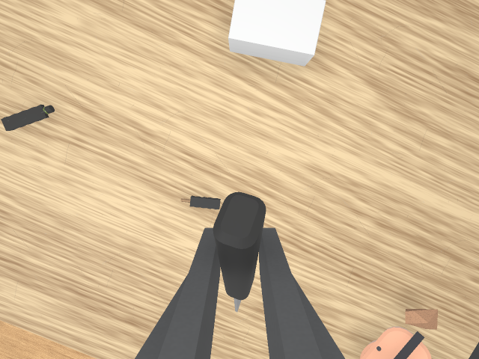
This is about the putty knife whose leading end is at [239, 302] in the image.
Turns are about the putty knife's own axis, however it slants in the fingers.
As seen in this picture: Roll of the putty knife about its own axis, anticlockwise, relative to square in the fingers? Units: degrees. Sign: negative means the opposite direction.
-19

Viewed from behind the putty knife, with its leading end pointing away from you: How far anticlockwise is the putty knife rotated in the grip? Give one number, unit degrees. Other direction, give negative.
-19

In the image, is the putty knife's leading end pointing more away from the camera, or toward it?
Away
